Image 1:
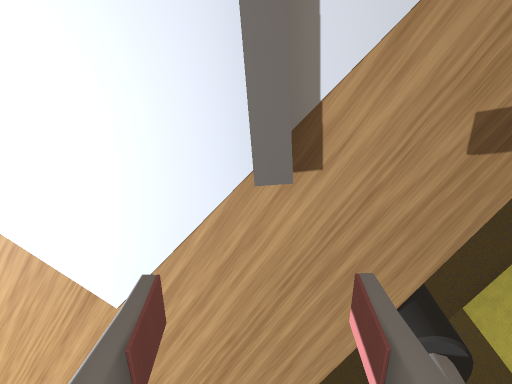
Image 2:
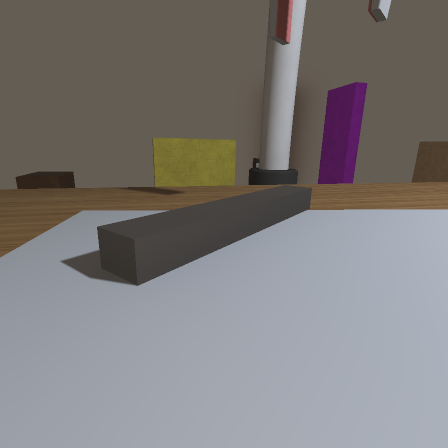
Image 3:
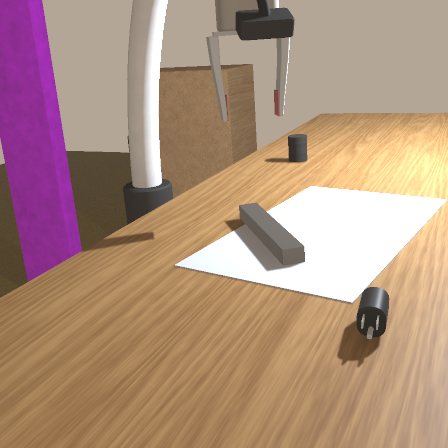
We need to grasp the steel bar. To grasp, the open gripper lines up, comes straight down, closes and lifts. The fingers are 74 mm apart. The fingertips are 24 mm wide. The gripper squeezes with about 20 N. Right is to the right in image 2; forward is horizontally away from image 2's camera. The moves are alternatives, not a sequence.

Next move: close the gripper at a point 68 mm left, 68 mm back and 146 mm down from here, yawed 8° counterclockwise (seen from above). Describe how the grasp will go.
It's held firmly, and lifts cleanly.

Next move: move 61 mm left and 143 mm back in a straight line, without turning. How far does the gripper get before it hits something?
All the way

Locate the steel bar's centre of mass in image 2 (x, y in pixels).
(242, 214)

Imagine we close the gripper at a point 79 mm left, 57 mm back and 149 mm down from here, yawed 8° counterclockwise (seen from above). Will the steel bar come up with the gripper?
Yes.

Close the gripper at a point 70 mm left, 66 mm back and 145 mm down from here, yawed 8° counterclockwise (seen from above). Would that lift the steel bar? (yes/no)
yes
